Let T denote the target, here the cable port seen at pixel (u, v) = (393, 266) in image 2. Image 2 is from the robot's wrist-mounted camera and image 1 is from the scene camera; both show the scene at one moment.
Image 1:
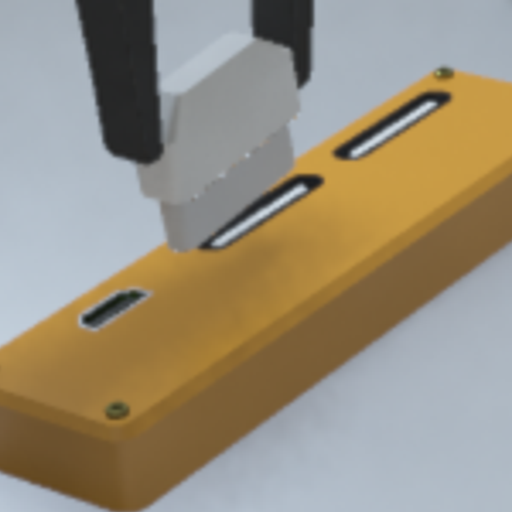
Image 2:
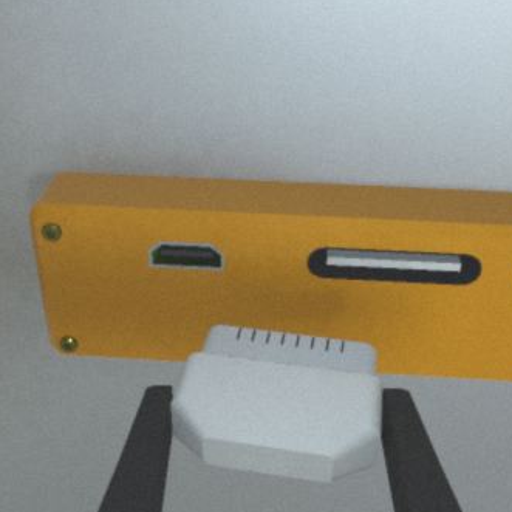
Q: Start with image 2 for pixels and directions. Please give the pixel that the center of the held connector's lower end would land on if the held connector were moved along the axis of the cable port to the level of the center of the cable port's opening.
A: (293, 305)
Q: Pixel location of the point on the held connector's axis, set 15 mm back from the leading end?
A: (280, 397)
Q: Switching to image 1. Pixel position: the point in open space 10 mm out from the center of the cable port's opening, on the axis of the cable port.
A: (254, 164)
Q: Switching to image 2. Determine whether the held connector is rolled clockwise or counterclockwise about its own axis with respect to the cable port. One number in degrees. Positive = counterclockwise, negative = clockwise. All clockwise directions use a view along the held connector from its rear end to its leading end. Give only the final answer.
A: 0.0
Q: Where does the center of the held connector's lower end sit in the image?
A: (291, 344)
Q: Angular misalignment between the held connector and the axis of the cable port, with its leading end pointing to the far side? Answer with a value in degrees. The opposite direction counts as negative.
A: 0.6
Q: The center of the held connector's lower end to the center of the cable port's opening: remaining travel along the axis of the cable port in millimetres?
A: 13 mm
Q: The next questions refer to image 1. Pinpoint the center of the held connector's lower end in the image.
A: (232, 205)
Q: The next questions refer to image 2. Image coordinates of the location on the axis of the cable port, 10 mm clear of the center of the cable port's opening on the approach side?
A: (398, 295)
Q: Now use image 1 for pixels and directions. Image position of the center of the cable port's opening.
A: (259, 211)
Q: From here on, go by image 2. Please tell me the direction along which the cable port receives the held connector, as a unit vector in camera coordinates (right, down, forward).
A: [0.08, -0.50, 0.86]
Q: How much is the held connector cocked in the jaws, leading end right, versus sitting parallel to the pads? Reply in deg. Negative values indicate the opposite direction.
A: 9.9
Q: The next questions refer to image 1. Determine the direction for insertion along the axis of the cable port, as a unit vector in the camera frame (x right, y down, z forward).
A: [0.08, 0.90, 0.44]
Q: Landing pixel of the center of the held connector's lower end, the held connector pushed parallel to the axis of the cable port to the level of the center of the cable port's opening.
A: (239, 269)
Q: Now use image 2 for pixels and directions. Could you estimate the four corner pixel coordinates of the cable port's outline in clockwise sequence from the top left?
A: (312, 248), (480, 256), (474, 283), (310, 275)
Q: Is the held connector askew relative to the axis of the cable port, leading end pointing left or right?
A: right
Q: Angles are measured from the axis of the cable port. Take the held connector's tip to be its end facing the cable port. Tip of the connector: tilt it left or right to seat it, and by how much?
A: Left by 6.0°
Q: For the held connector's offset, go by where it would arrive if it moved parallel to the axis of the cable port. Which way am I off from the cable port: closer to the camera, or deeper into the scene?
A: Deeper into the scene.
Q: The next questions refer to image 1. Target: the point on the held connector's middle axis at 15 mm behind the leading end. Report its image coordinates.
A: (219, 134)
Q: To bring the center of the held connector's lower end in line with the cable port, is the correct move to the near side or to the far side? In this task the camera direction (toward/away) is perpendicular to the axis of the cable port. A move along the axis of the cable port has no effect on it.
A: far side
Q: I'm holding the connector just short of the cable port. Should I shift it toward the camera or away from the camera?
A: I should shift it away from the camera.
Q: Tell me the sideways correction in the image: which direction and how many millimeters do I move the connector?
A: Right, 5 mm
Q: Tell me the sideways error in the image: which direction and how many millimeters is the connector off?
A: Left, 5 mm
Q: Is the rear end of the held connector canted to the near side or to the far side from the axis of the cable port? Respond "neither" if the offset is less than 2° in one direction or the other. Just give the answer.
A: near side
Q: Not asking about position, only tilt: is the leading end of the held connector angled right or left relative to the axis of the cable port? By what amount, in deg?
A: 3.9° right
